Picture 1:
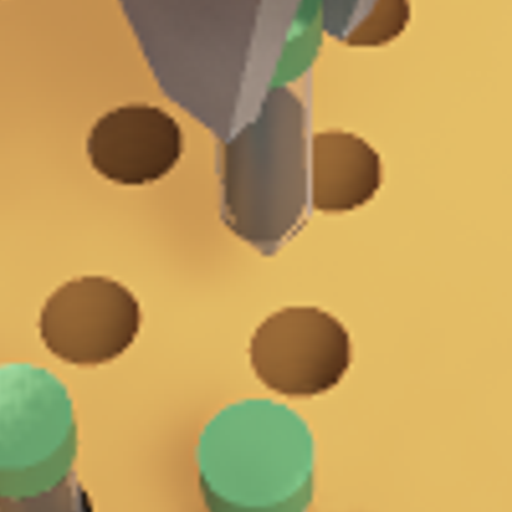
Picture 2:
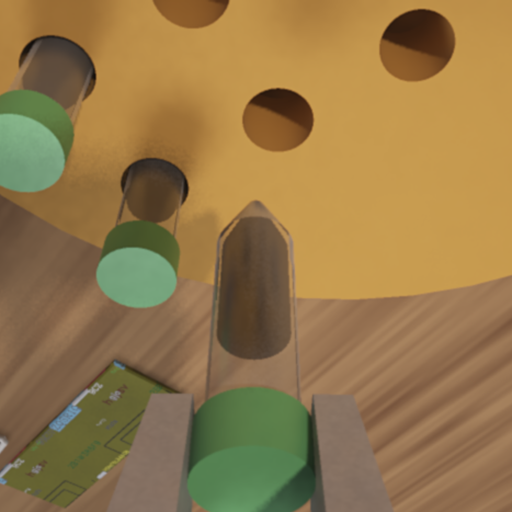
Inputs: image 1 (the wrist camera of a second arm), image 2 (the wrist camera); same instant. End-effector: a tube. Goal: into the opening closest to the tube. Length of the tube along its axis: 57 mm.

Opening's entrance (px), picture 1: [300, 350]
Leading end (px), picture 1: [267, 246]
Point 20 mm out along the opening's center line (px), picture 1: [298, 283]
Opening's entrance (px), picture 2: [278, 120]
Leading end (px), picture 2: [255, 207]
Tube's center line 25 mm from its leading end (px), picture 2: [254, 302]
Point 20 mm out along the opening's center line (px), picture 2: [279, 171]
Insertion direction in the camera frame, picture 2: [-0.03, -0.64, 0.77]
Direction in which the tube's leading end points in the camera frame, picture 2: [-0.03, -0.64, 0.77]
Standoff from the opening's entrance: 34.3 mm
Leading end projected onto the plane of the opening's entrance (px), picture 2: [257, 114]
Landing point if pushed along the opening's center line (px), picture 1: [272, 365]

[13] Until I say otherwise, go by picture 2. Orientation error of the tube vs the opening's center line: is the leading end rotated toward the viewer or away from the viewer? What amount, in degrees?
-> 0.0 degrees

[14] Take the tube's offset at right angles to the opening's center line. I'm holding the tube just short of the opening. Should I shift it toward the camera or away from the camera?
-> I should shift it away from the camera.

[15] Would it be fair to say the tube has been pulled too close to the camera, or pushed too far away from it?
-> pulled
